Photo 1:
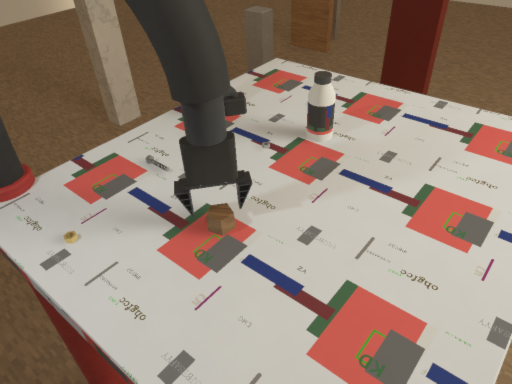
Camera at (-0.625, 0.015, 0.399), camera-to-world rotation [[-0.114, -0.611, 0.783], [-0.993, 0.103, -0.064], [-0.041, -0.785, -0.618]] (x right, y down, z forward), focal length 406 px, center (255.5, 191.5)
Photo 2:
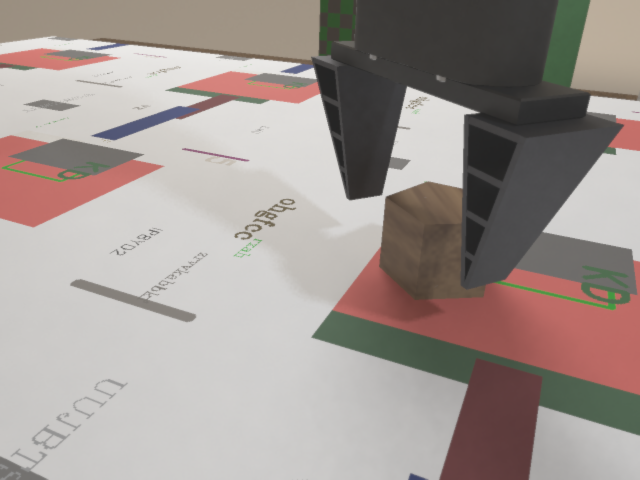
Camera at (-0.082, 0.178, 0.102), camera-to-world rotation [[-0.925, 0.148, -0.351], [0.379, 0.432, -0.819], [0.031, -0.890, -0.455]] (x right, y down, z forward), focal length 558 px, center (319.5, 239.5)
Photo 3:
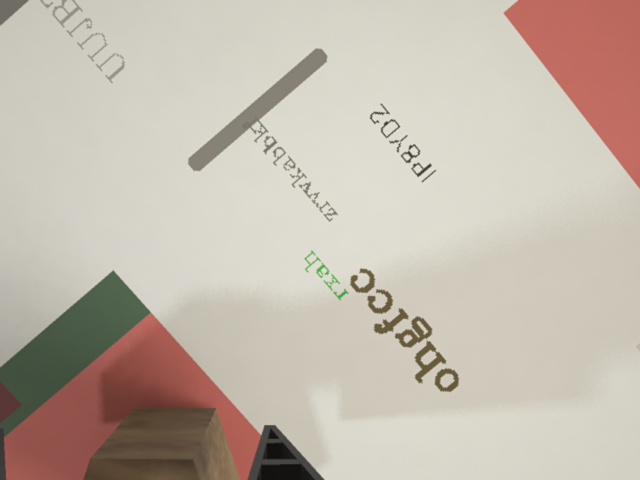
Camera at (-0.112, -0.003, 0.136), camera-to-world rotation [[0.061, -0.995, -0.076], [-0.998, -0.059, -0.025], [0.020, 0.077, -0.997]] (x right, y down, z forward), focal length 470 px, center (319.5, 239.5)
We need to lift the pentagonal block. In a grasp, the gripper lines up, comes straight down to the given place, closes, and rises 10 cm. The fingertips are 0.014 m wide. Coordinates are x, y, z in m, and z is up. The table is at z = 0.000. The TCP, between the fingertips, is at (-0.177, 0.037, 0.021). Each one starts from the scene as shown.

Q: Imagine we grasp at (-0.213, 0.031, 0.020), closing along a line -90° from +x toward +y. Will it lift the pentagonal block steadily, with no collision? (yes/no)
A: no

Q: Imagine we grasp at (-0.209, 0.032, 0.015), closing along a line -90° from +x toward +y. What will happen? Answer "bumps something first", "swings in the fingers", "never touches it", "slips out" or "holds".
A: slips out

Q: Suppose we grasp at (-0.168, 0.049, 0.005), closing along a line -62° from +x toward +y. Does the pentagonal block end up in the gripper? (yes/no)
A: no

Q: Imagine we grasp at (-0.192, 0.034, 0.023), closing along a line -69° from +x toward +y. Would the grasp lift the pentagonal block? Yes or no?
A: Yes

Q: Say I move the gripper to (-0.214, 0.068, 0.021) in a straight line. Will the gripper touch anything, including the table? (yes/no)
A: yes

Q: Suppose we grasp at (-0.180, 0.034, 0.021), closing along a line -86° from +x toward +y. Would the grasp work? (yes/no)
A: yes

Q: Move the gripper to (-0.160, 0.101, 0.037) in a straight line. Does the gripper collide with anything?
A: Yes

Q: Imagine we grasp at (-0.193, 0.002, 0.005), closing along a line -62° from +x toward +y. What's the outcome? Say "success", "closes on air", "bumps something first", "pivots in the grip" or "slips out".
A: bumps something first

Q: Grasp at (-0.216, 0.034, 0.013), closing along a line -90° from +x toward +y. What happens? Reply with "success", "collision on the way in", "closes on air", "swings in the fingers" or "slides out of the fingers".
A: slides out of the fingers

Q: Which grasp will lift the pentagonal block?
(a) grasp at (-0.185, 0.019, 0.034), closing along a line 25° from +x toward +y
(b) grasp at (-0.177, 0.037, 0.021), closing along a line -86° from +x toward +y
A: (b)
